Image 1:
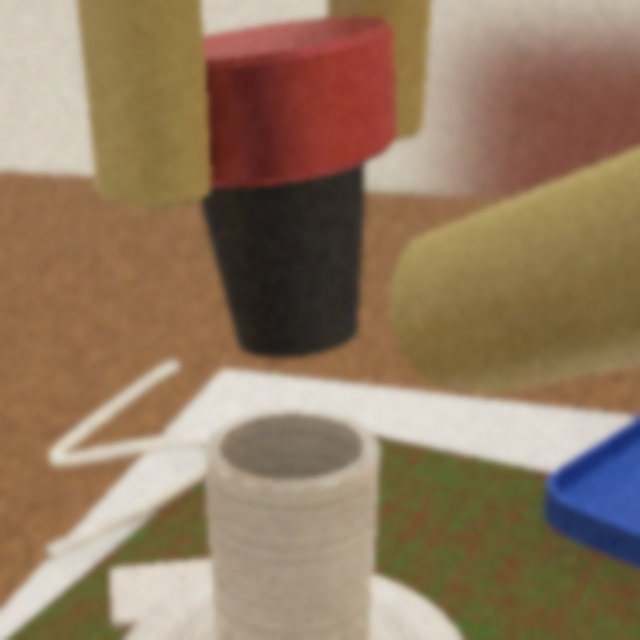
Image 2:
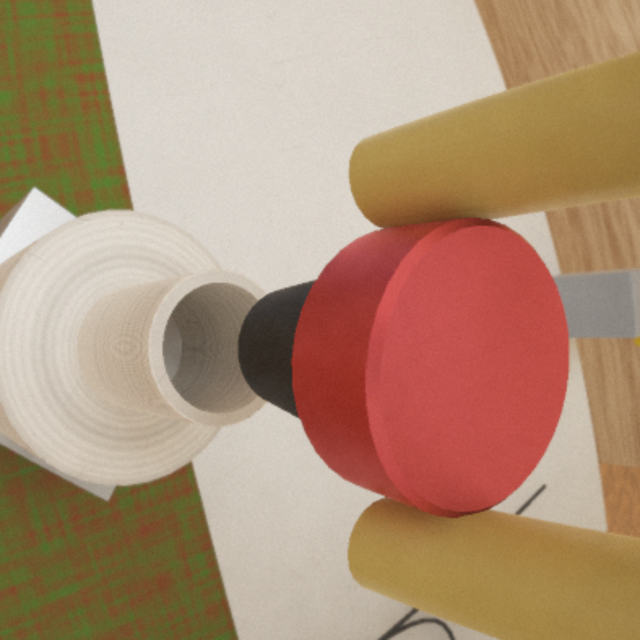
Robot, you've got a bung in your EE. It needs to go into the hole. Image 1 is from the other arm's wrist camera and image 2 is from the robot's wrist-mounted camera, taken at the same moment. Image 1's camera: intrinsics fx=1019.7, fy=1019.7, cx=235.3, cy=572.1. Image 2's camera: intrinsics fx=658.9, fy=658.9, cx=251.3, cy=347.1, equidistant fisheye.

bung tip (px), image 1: (297, 334)
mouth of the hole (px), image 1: (291, 444)
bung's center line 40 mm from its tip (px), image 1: (269, 63)
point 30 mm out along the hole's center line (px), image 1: (290, 274)
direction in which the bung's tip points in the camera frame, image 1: [0.13, 0.82, 0.55]
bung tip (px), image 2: (290, 347)
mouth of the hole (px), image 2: (222, 347)
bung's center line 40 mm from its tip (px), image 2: (468, 368)
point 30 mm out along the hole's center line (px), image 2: (320, 348)
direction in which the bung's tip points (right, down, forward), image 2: [-0.47, -0.06, 0.88]
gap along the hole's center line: 20.4 mm
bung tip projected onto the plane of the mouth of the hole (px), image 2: (228, 347)
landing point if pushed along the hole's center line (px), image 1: (297, 446)
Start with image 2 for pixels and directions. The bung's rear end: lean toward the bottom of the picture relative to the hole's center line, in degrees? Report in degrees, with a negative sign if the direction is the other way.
+3.5
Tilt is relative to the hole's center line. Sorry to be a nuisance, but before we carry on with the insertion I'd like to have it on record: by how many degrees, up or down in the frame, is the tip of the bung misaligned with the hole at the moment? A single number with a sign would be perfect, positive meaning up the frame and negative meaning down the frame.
+3.5°
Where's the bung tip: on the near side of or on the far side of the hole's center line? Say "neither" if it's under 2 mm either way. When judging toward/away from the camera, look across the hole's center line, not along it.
neither
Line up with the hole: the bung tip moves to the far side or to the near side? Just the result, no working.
near side
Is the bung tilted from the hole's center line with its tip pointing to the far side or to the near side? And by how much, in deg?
far side, 4.4°
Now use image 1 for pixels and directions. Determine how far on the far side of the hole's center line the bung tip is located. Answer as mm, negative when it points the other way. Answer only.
-0.8
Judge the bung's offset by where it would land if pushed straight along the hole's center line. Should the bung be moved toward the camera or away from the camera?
away from the camera
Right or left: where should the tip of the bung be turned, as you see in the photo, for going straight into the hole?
left
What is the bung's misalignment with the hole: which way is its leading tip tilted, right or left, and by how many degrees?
Right, 5.6 degrees
